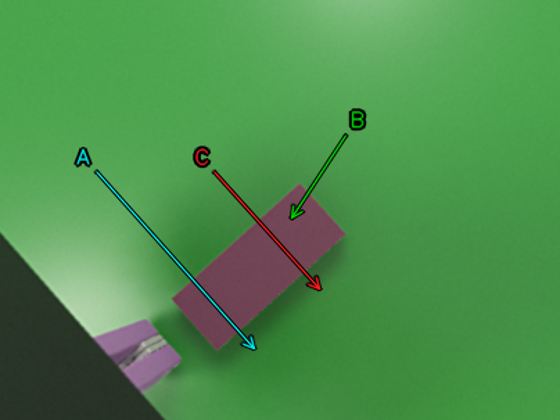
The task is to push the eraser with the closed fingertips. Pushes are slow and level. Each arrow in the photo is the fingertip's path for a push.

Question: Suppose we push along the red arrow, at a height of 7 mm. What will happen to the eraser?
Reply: It slides, and turns clockwise by about 60° (seen from above).
